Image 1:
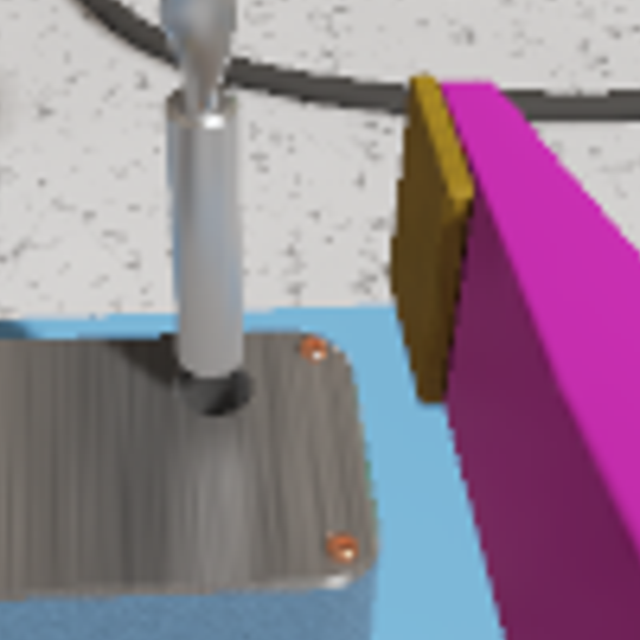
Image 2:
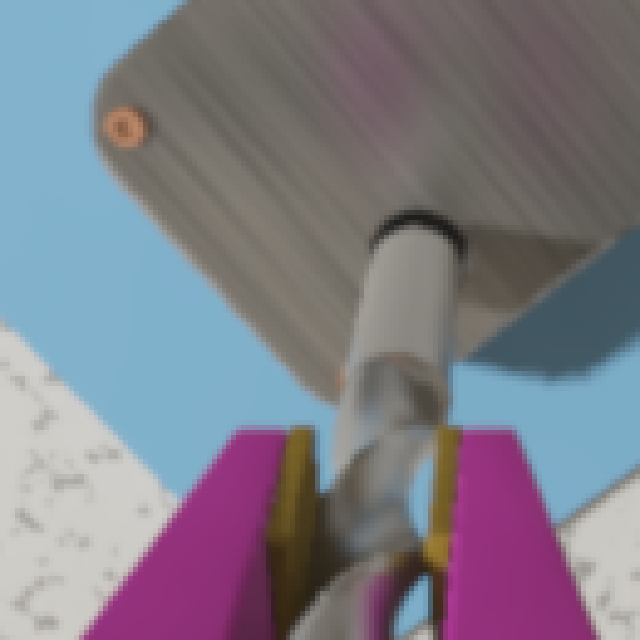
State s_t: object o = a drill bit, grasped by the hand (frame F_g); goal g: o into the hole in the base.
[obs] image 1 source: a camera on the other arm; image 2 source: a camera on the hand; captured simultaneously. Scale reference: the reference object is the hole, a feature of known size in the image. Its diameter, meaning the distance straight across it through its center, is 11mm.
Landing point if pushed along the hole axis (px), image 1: (211, 389)
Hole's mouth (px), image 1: (213, 387)
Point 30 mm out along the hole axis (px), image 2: (401, 347)
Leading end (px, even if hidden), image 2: (415, 269)
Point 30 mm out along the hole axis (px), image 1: (214, 224)
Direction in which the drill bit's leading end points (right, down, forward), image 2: [-0.03, -0.42, 0.91]

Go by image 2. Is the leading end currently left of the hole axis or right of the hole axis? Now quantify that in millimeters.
0 mm
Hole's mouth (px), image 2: (419, 258)
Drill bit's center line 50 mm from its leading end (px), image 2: (392, 430)

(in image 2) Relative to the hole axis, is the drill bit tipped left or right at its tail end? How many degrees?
Right, 1°

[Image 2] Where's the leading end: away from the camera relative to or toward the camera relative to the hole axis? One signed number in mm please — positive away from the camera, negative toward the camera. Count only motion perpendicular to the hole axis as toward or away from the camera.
-1

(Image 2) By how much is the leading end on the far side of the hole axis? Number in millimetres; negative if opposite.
-1

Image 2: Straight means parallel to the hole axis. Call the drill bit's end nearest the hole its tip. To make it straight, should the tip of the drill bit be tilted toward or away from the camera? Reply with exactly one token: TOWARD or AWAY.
TOWARD

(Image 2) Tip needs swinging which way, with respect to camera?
Toward the camera.
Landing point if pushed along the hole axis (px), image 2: (418, 252)
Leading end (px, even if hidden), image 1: (211, 357)

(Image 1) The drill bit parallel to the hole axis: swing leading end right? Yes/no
No

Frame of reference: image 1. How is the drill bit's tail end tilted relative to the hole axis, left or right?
Left
